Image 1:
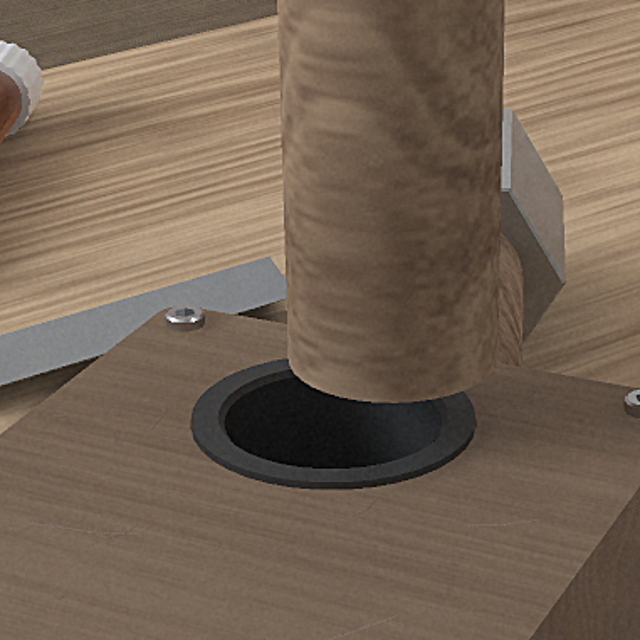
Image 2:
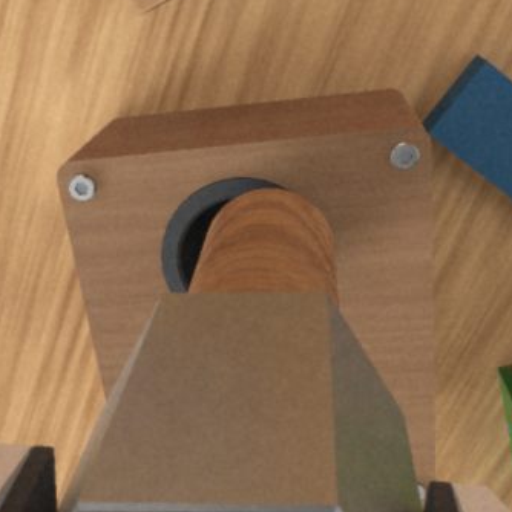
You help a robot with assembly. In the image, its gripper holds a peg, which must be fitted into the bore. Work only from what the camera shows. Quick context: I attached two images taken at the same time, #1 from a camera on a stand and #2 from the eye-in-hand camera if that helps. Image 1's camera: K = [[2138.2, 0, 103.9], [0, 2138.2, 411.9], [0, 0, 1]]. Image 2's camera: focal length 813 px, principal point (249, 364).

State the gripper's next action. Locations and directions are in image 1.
Move the peg 7.7 mm to the left and 1.4 mm nearer to the camera. Then slide it straight in.
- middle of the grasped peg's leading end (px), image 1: (392, 355)
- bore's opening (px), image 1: (332, 414)
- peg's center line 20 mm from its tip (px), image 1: (391, 208)
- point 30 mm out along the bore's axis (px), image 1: (330, 195)
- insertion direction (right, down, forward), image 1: [0.06, 0.89, 0.45]
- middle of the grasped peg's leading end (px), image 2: (269, 251)
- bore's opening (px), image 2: (243, 261)
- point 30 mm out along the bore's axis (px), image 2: (233, 317)
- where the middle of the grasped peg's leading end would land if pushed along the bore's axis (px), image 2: (271, 239)
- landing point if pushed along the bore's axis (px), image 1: (392, 409)
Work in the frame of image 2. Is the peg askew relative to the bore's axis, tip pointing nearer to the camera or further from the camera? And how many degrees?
1° nearer
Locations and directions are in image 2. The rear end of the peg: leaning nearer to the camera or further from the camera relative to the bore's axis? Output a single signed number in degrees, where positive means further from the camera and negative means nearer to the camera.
1
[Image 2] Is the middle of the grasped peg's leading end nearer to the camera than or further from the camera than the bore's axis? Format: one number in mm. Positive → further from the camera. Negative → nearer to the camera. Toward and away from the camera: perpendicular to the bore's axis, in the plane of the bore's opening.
-5.9
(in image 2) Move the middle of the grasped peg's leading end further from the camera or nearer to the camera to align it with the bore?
further
